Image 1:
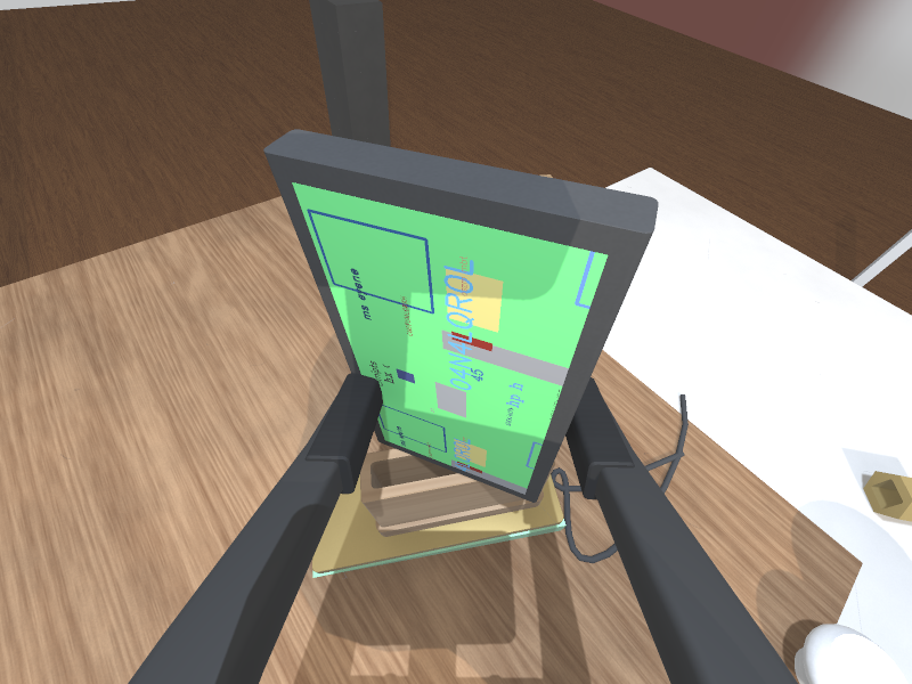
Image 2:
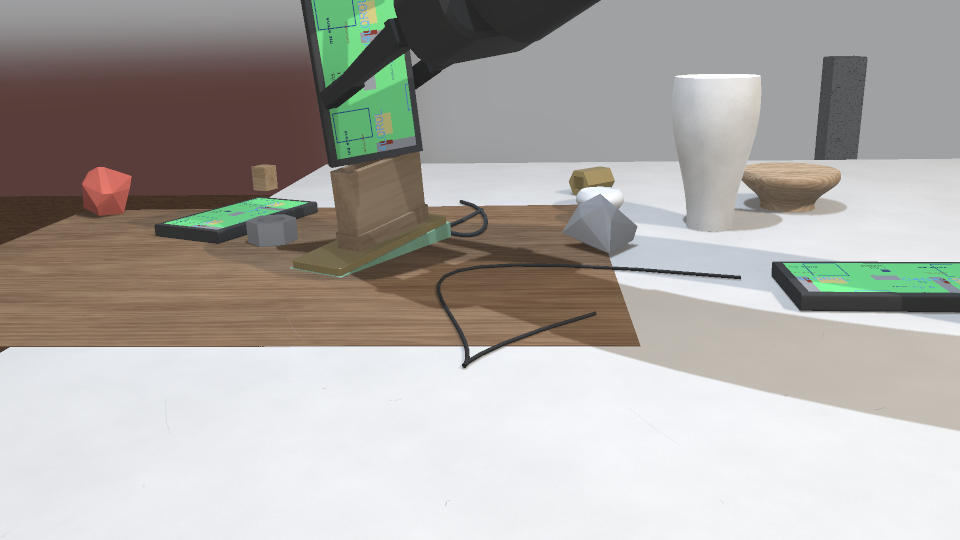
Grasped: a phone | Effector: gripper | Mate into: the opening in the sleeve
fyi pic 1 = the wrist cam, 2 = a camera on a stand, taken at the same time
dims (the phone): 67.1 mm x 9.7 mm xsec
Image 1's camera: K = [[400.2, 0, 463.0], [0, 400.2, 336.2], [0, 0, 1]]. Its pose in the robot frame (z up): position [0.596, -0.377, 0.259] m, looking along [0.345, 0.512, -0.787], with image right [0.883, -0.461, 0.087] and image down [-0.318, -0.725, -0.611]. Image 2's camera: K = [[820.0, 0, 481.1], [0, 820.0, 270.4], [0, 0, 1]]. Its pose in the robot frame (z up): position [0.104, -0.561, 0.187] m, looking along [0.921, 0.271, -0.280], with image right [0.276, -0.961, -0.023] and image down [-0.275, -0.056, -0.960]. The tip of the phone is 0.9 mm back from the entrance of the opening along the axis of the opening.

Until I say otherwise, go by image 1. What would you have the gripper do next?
Swing the phone's rear end 2 degrees toward the camera, pivoting on its tip. Twist it 32 degrees counterclockwise, as seen from its rear end. Then slide it straight in.
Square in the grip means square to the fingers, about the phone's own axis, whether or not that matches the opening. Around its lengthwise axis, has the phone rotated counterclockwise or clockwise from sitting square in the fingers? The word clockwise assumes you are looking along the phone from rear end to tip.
Clockwise
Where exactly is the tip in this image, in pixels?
[457, 459]
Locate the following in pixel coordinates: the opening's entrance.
[456, 460]
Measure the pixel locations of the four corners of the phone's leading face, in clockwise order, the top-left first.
[388, 421], [542, 479], [536, 504], [376, 441]
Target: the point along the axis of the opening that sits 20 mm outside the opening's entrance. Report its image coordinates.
[455, 440]
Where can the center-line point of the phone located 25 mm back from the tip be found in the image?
[455, 431]
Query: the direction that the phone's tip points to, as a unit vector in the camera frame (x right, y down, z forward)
[0.01, 0.63, 0.77]
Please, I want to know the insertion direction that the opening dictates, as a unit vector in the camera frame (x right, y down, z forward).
[0.01, 0.60, 0.80]
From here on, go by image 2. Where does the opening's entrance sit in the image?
[376, 159]
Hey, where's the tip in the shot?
[376, 158]
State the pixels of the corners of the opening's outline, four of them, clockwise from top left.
[337, 170], [400, 148], [411, 149], [349, 171]
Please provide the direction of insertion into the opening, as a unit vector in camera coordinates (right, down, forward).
[0.07, 0.93, 0.35]
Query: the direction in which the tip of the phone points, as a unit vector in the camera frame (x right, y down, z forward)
[0.11, 0.94, 0.33]
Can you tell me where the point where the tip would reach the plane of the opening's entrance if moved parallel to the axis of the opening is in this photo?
[376, 159]
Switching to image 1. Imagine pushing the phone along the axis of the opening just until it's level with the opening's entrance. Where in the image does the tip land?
[457, 460]
